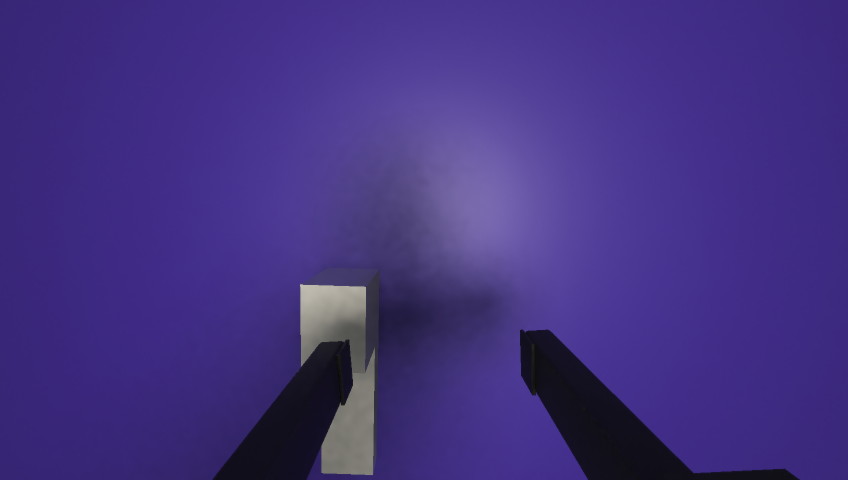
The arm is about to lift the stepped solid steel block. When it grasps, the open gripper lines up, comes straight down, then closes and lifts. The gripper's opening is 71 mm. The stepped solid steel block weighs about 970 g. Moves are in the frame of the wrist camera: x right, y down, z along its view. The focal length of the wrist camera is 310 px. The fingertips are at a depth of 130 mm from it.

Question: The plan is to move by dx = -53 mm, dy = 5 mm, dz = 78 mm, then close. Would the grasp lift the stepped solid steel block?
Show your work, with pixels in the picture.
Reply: Open fingertips: (299, 323) and (404, 317)
Their height above the table: 5 mm
Way in: clear.
The fingers overlap it by 42 mm from their tips.
Width at the pads: 36 mm
Once gripped, the pads press on it about 5° from head-on.
Weight: about 970 g
Center of mass: (346, 350), 15 mm horizontally from the middle of where it's gripped
The pads can hold that.
Answer: Yes
